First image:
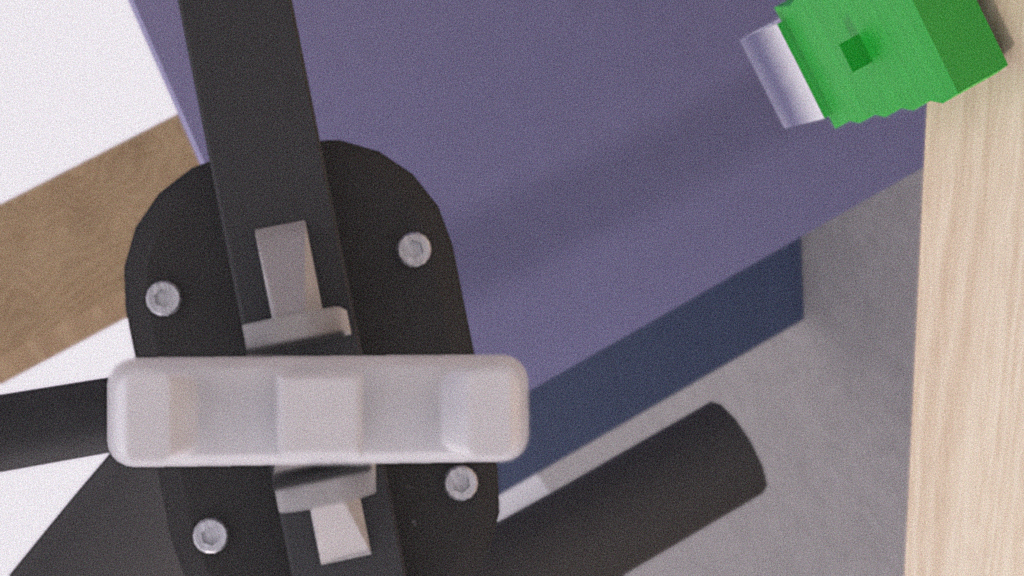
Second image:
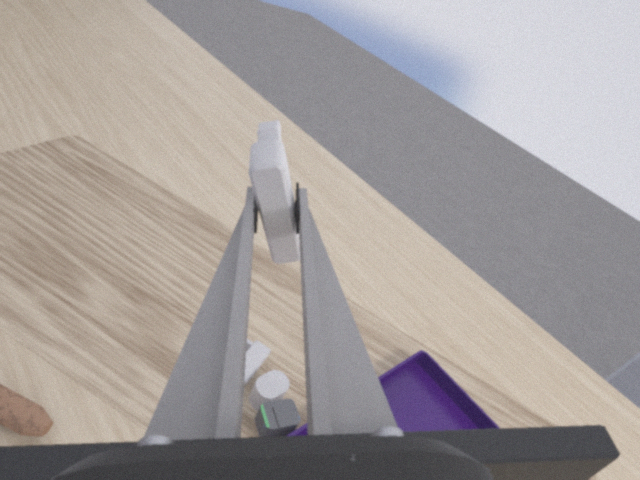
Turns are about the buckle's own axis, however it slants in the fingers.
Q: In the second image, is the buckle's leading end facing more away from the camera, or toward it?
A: Away

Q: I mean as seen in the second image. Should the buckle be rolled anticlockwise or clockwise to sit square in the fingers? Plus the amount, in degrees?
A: Clockwise, 11 deg

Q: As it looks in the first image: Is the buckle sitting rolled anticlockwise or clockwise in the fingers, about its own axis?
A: Clockwise
